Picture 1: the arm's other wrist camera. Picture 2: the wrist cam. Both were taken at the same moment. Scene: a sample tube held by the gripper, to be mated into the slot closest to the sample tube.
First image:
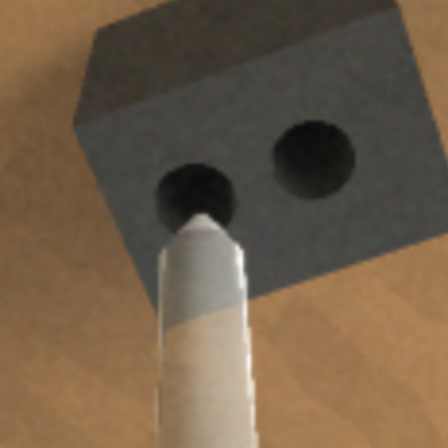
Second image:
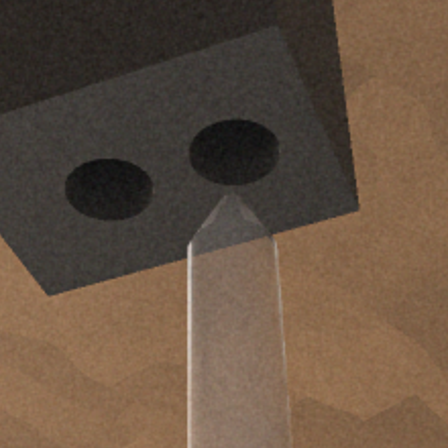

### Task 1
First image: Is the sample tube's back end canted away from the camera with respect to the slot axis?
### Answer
yes

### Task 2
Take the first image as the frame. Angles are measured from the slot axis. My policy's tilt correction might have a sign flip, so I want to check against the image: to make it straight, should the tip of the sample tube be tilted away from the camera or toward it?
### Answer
The tip should be tilted away from the camera.

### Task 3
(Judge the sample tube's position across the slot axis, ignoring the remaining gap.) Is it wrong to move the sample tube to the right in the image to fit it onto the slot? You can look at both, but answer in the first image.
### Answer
Yes
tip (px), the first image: [200, 221]
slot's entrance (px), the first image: [195, 202]
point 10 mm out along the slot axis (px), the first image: [195, 230]
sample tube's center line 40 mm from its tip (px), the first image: [205, 401]
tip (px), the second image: [230, 202]
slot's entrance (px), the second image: [234, 153]
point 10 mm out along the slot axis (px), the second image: [237, 205]
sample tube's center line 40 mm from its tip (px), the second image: [239, 424]
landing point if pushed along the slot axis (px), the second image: [228, 157]
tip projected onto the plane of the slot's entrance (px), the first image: [200, 197]
